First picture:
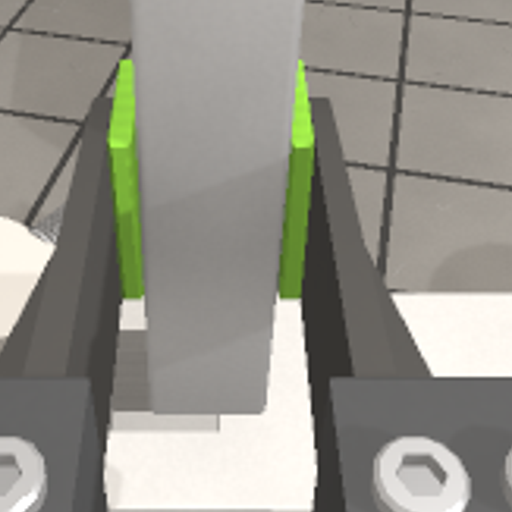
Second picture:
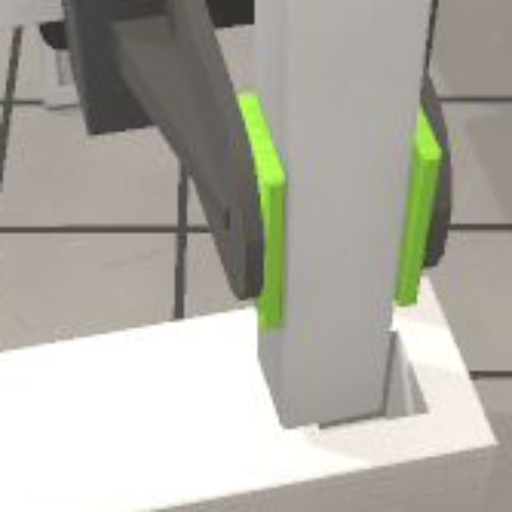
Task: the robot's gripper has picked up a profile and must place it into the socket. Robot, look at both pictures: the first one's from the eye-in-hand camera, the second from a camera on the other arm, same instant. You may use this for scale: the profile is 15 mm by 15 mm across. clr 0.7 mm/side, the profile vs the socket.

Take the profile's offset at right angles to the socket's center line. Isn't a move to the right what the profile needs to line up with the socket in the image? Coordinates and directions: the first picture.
No
